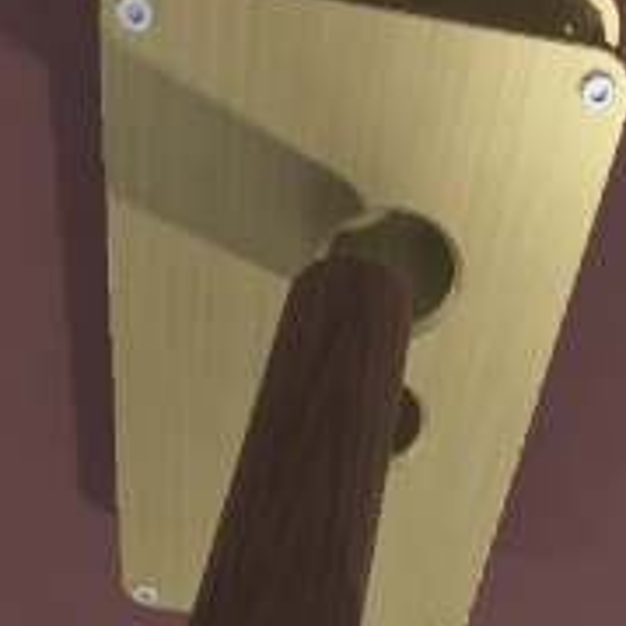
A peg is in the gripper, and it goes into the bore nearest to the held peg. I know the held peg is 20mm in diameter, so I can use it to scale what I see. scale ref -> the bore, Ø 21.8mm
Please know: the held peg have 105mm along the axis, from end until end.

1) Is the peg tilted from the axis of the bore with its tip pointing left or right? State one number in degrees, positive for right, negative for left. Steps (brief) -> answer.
Tip at [349, 314]
50 mm back along its center line: [297, 536]
If it were straight, that would be at [322, 537]
The difference has a component of 26.0 px left
At about 7.85 px/mm, that's 26.0 / 7.85 = 3.3 mm
Its rear end leans asin(3.3 / 50) = 4° that way, so its tip points right
Final answer: 4
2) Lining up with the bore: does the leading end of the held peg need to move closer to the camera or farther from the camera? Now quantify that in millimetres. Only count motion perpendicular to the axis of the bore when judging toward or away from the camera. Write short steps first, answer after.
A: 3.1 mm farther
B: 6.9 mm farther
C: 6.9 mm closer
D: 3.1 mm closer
Tip at [349, 314], bore at [388, 277]
Gap along the axis ≈ 16.7 mm
Pushed straight in, it lands at [355, 256]
Its miss has a component of 17.1 px closer to the camera
Scale that way ≈ 5.5 px/mm
Offset = 17.1 / 5.5 = 3.1 mm
Final answer: A
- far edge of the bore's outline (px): [382, 333]
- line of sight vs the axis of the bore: 31°
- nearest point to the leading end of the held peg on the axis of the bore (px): [384, 335]
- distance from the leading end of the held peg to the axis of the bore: 6.6 mm
